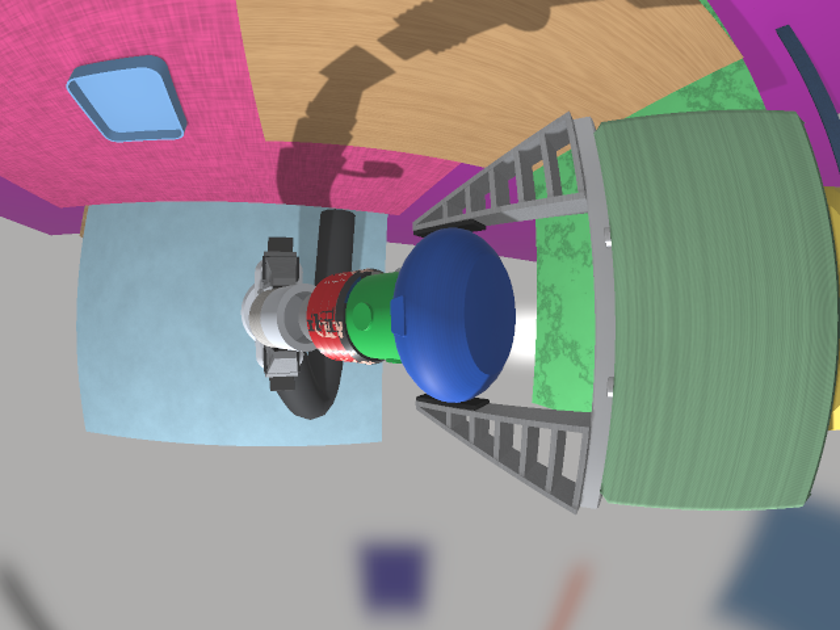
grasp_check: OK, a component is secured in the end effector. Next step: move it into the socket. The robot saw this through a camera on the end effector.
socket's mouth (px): (306, 317)
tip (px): (319, 317)
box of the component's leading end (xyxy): [298, 292, 338, 341]
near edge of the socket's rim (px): (283, 317)
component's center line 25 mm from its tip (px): (352, 316)
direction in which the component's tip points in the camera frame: [-0.79, 0.01, 0.61]
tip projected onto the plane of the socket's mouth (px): (306, 317)
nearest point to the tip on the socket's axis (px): (319, 317)
